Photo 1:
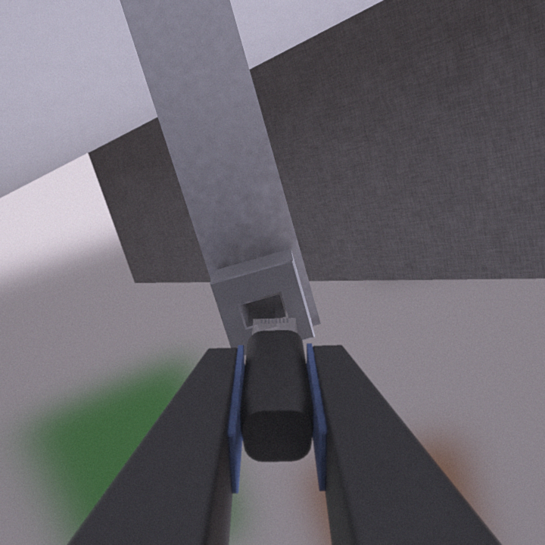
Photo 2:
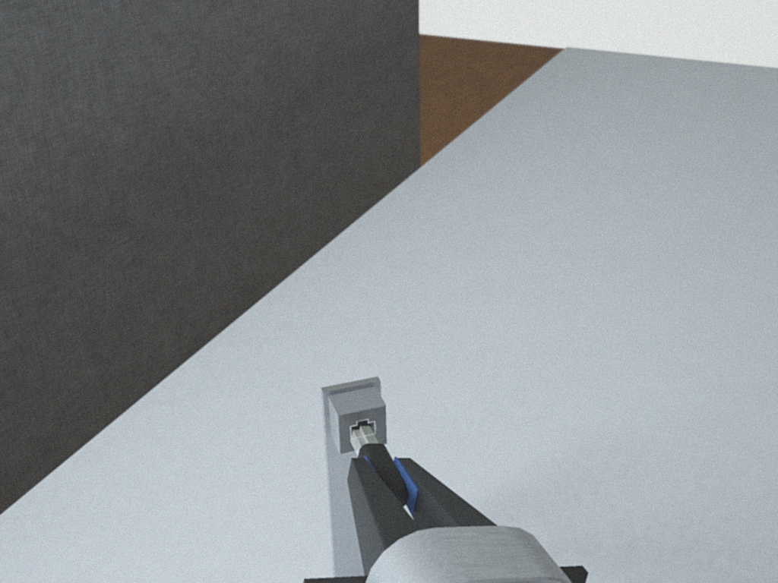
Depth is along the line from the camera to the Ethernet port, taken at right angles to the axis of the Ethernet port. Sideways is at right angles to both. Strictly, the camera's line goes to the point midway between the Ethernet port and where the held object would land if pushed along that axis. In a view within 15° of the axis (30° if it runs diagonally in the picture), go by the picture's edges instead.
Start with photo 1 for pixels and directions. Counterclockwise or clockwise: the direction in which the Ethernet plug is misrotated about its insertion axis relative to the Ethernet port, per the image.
clockwise

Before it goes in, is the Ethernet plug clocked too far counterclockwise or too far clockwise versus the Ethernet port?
clockwise

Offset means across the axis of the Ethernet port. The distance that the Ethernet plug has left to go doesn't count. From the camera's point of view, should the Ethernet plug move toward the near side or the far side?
Toward the near side.

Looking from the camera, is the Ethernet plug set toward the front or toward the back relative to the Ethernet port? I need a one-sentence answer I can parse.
It is set toward the back.

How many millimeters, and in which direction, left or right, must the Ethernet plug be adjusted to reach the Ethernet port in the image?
3 mm, left

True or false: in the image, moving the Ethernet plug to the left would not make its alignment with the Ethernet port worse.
True

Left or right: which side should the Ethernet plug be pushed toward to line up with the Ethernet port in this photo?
left
